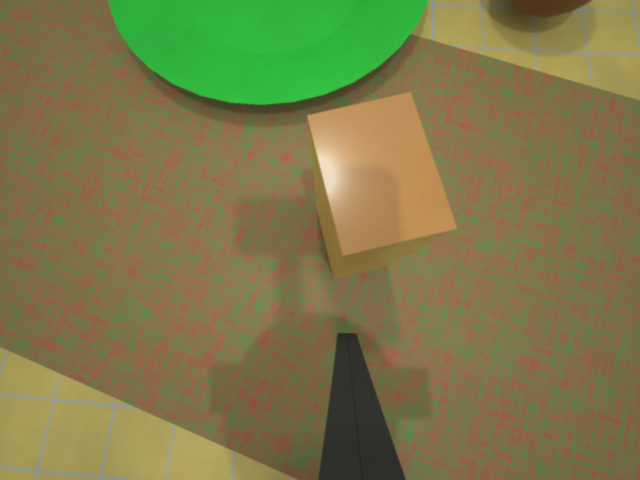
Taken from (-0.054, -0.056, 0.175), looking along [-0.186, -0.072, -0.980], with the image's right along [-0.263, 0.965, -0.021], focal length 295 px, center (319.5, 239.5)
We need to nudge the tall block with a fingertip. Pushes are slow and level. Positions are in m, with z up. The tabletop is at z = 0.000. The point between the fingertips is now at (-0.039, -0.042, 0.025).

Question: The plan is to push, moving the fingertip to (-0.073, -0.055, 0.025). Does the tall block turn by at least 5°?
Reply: Yes.
